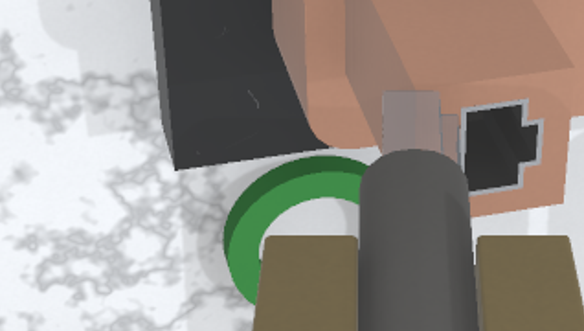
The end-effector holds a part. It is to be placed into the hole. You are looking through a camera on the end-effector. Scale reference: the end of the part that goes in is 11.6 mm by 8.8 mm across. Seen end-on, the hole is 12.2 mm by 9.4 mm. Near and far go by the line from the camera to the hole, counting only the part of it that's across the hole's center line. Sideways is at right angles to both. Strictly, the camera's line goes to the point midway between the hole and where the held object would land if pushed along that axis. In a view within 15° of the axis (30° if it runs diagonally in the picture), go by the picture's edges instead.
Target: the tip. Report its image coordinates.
(410, 130)
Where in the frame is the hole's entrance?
(492, 148)
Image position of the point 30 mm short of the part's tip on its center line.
(416, 292)
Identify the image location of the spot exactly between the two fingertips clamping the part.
(416, 277)
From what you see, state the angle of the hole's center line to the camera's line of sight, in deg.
39.3 deg
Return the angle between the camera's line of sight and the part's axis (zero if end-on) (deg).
34.7 deg
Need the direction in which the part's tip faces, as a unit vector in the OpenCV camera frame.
[0.00, -0.63, 0.77]
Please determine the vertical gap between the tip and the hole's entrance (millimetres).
3 mm
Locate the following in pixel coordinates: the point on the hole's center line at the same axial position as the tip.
(500, 163)
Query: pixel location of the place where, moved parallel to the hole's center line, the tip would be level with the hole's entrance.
(404, 116)
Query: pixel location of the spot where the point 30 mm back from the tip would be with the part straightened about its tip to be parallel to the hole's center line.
(485, 287)
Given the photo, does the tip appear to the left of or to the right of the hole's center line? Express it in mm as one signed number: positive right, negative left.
-8
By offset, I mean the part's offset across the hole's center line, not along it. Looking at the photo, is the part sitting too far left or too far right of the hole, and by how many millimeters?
Too far left, 8 mm
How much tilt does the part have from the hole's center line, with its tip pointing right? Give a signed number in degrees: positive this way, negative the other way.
+13.0
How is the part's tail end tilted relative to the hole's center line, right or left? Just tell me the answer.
left
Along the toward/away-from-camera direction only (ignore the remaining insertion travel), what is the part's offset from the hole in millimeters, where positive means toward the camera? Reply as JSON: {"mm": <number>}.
{"mm": 11}
